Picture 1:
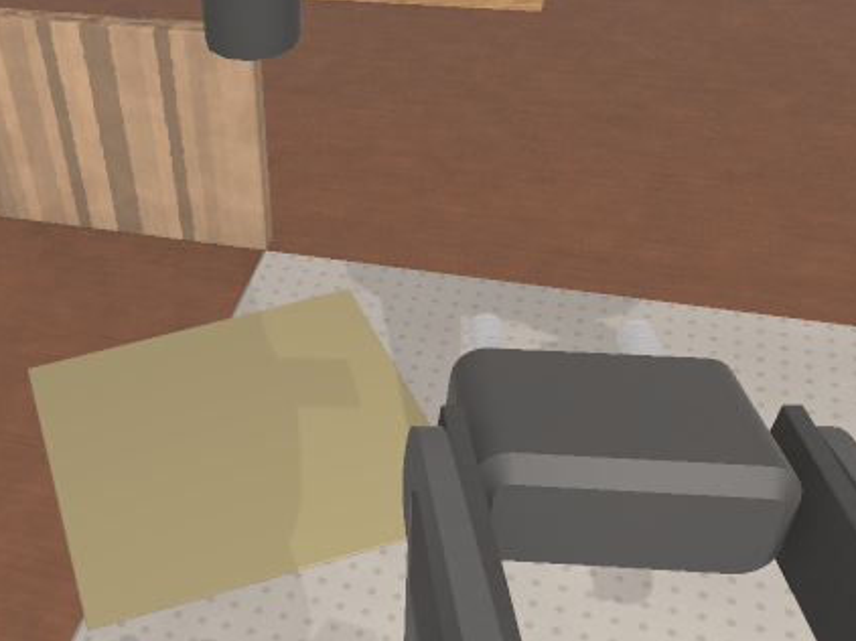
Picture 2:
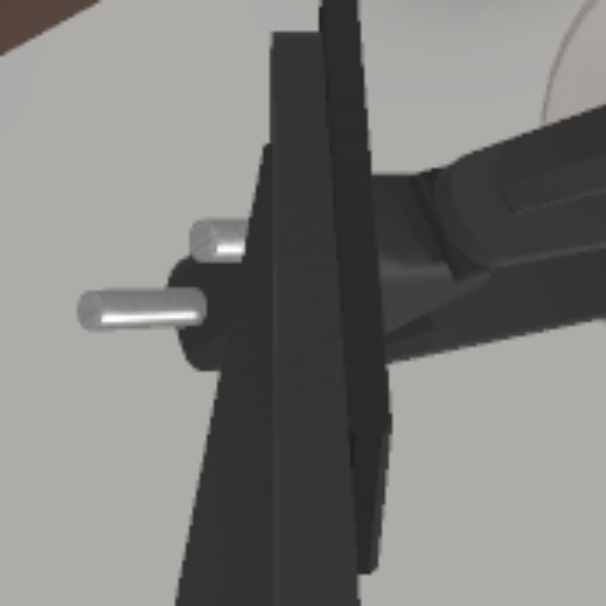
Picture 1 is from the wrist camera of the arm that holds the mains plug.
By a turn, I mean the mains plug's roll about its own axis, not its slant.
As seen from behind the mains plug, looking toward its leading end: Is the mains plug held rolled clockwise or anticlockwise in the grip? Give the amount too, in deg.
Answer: 0°
